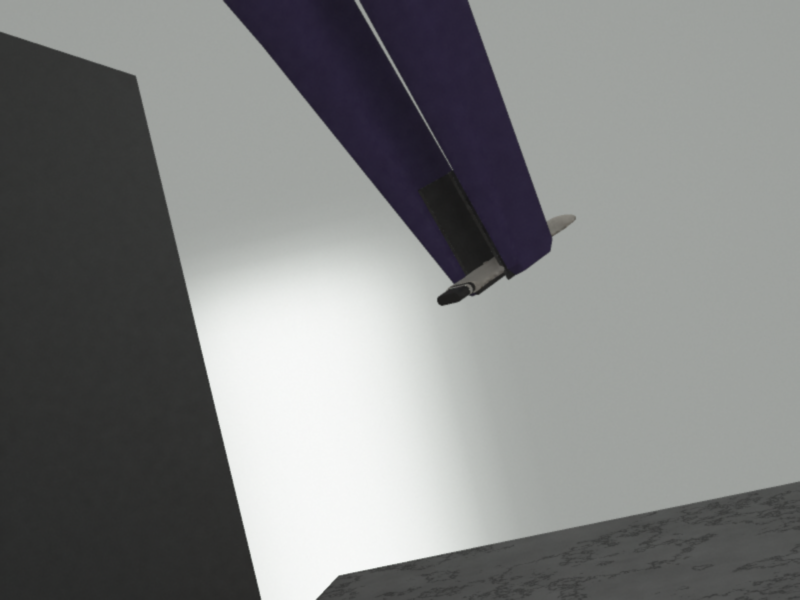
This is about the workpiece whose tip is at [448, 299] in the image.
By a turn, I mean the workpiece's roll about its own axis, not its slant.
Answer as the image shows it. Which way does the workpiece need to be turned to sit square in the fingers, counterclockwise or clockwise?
Counterclockwise
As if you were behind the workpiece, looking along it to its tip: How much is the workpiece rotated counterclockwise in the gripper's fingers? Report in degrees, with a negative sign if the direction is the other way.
11
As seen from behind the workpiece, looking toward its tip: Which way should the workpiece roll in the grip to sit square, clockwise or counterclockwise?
Clockwise
